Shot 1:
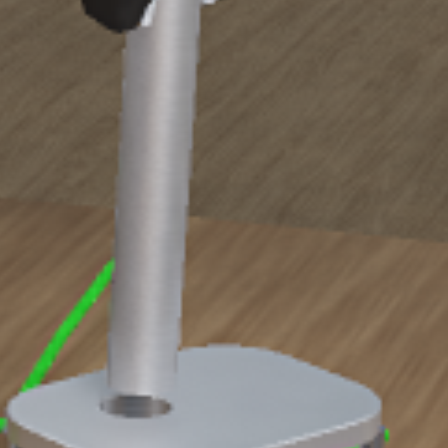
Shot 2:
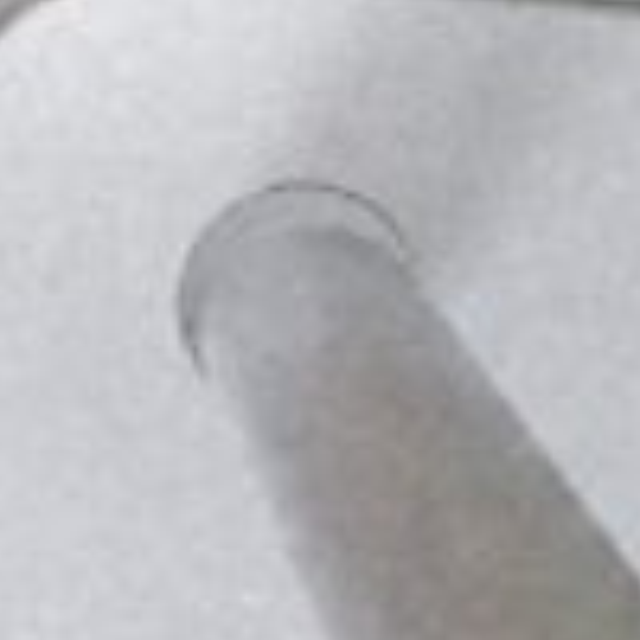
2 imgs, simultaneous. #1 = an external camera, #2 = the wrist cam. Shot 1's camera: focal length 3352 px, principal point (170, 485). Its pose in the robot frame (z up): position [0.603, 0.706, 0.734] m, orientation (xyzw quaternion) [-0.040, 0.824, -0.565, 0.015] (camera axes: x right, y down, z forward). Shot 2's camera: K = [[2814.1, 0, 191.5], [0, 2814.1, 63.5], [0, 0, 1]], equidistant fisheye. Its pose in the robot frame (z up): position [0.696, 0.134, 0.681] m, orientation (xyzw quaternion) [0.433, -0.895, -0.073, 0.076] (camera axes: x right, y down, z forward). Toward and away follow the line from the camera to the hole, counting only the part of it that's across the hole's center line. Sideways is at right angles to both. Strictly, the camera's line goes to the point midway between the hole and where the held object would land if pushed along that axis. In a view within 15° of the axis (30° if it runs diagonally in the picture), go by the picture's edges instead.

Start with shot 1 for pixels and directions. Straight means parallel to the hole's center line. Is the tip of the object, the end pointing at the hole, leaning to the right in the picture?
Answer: No

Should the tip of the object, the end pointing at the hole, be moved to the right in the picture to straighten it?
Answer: Yes

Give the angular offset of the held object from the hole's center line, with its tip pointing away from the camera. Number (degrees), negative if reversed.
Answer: -2

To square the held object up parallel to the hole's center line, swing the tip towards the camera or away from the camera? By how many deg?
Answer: 2 deg away

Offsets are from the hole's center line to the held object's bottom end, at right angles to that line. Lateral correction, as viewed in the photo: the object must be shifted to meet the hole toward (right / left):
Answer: Left
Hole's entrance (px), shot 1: (135, 404)
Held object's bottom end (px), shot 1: (140, 384)
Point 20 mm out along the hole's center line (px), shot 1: (137, 296)
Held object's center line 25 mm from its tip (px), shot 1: (149, 246)
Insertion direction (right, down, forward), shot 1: [-0.02, 0.93, 0.36]
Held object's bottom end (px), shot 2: (314, 337)
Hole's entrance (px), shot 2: (300, 302)
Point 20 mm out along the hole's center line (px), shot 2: (345, 416)
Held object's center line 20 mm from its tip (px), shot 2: (386, 459)
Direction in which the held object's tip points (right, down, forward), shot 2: [-0.13, -0.20, 0.97]
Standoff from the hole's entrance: 4 mm
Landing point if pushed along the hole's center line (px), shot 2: (306, 316)
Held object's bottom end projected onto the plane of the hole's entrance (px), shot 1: (140, 405)
